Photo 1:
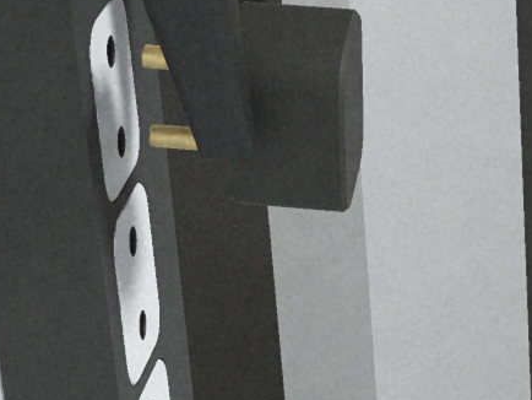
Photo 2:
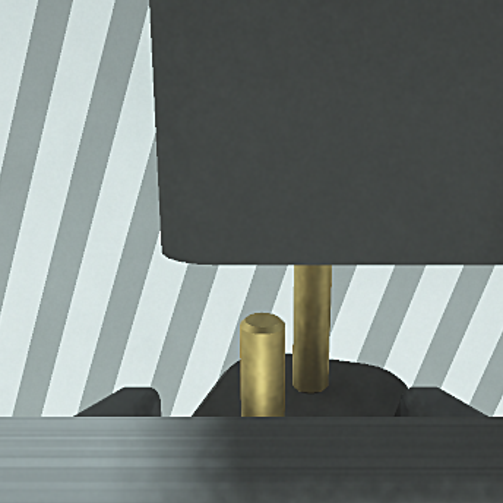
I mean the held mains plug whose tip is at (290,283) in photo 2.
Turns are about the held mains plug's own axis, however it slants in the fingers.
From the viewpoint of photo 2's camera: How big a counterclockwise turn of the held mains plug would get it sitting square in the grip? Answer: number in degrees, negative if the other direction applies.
+17
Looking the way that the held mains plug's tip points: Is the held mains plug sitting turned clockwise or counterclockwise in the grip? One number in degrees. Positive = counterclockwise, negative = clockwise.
+17
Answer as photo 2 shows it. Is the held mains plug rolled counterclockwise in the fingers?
No
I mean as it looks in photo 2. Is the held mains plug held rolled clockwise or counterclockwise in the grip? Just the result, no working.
Clockwise
